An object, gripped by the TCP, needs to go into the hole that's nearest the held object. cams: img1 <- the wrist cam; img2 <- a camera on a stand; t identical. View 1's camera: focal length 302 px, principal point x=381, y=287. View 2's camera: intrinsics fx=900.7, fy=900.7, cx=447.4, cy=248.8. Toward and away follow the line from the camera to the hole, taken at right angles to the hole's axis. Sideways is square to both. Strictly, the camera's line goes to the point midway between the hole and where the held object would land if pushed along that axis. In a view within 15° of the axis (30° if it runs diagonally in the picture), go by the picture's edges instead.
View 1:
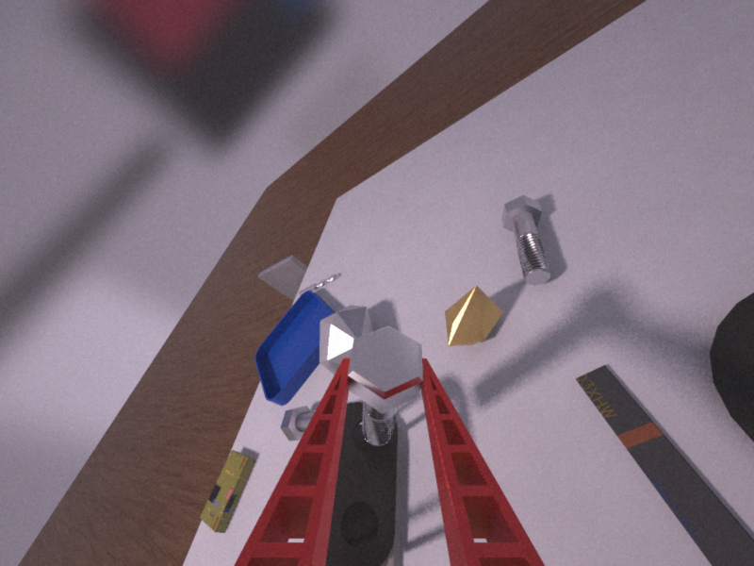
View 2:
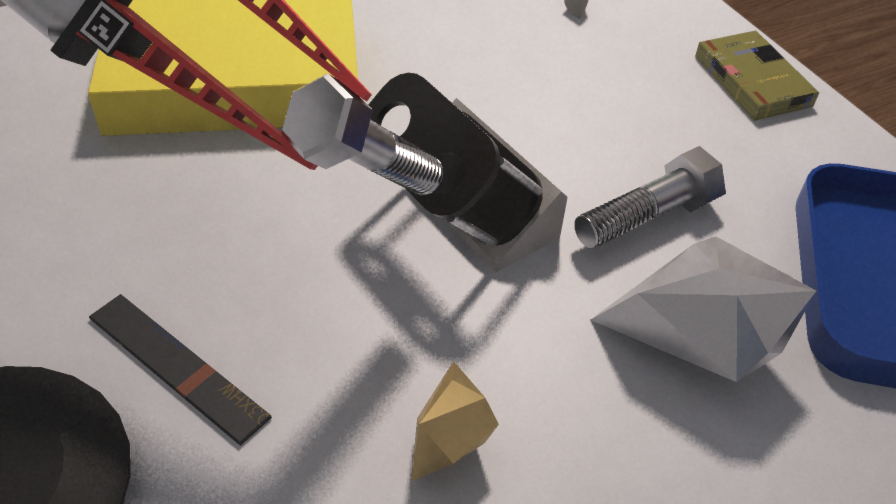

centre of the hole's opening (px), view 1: x=367, y=434
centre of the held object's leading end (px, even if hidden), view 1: x=377, y=430
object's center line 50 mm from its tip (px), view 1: x=381, y=396
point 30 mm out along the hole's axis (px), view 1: x=367, y=419
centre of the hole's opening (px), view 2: x=446, y=173
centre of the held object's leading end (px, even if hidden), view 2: x=426, y=176
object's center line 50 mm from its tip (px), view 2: x=368, y=144
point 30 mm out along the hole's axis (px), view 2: x=414, y=151
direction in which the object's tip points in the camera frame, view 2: [0.48, 0.20, 0.85]
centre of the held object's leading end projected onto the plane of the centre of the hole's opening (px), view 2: x=437, y=183
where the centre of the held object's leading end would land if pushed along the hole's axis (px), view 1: x=377, y=435

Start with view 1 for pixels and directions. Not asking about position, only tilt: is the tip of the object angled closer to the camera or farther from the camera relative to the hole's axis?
closer

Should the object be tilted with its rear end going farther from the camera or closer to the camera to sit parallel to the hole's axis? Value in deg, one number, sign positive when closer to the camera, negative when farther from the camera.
2

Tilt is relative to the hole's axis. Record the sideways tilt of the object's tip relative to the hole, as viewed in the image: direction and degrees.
Left, 2°

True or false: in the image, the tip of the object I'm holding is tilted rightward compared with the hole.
False

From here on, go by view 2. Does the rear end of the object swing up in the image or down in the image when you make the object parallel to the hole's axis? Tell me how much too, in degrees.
up, 2°

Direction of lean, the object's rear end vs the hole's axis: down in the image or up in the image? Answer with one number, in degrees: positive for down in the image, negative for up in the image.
2
